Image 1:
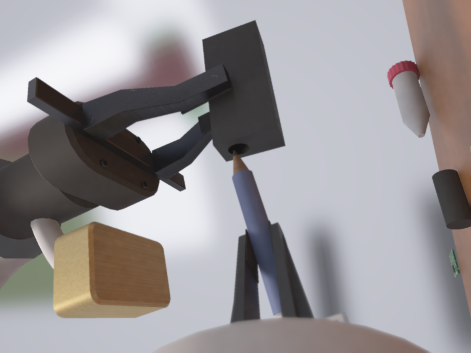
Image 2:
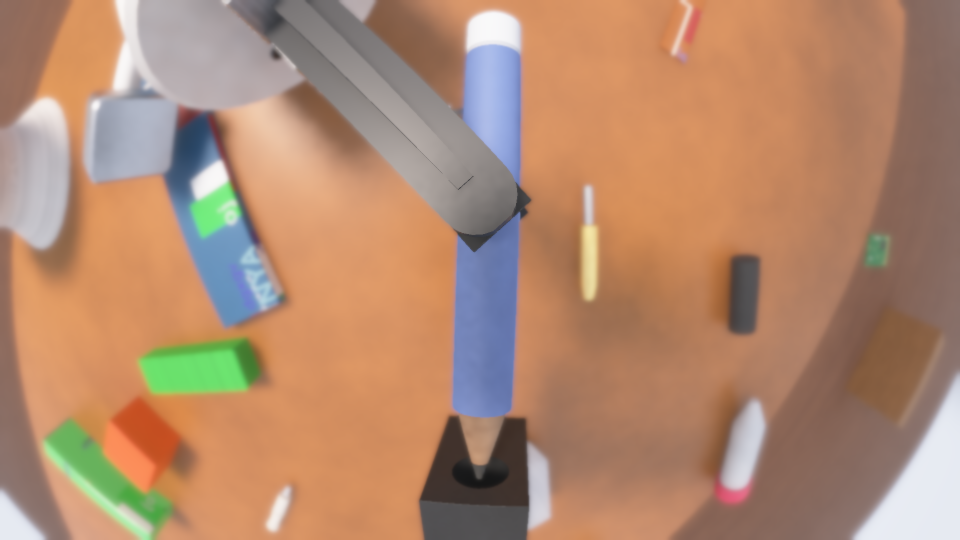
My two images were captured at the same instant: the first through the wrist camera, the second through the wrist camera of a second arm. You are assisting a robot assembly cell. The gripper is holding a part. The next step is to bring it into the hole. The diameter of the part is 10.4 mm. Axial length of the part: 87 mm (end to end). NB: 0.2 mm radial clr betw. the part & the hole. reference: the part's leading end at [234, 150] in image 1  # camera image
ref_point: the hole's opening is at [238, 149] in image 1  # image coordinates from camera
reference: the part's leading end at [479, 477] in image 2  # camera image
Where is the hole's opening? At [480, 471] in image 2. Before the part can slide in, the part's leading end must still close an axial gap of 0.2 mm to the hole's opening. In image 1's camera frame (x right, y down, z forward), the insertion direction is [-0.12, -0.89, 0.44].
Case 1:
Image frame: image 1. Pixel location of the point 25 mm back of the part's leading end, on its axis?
[248, 194]
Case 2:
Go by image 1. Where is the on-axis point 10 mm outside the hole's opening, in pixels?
[241, 166]
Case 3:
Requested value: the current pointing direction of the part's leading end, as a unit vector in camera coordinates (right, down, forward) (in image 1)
[-0.26, -0.86, 0.44]
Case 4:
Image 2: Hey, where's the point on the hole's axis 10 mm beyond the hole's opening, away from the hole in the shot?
[479, 427]
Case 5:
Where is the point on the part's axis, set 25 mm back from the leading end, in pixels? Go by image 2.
[484, 348]
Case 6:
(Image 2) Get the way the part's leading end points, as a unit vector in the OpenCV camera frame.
[-0.03, 1.00, -0.02]
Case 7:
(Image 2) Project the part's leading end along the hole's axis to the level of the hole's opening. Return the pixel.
[479, 478]
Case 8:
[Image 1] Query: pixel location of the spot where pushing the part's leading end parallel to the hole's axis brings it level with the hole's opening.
[234, 150]
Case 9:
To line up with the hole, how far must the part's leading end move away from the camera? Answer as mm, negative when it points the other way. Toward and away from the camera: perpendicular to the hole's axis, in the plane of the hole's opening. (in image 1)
-0.6
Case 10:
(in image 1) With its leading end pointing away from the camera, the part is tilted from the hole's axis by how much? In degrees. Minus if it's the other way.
0
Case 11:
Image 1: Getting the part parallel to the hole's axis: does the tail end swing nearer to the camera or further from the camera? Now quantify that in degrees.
0 degrees
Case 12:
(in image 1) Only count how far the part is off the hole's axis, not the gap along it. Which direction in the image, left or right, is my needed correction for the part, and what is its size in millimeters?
Right, 2.3 mm
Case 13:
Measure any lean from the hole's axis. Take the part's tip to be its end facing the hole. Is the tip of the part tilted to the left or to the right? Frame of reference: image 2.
The tip is tilted to the left.
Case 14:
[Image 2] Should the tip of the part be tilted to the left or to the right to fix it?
The tip should be tilted to the right.
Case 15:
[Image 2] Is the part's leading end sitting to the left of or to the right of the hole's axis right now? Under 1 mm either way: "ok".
ok
